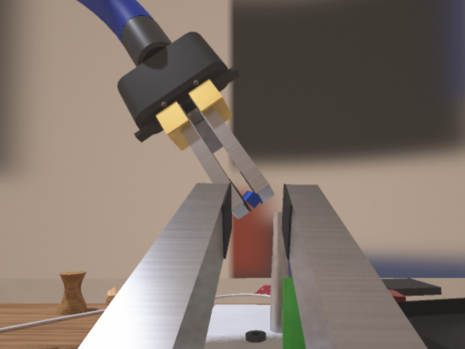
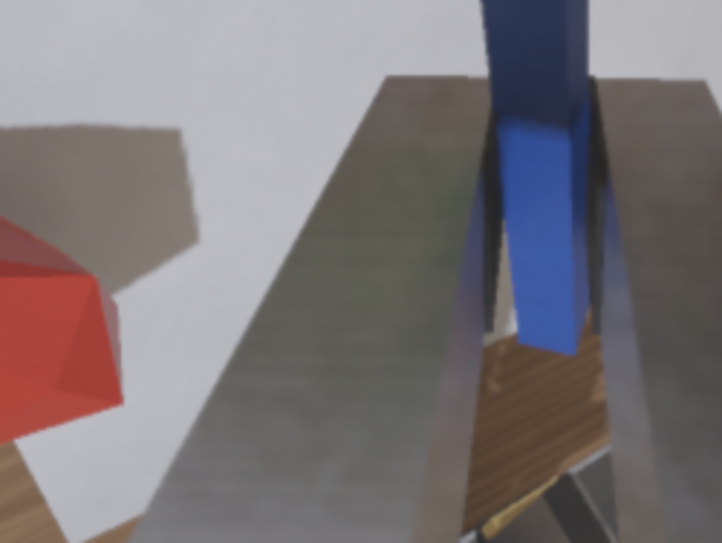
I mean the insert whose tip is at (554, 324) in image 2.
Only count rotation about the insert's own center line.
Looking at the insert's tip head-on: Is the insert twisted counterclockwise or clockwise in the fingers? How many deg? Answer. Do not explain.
Counterclockwise, 15°
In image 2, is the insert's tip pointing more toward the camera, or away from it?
Away
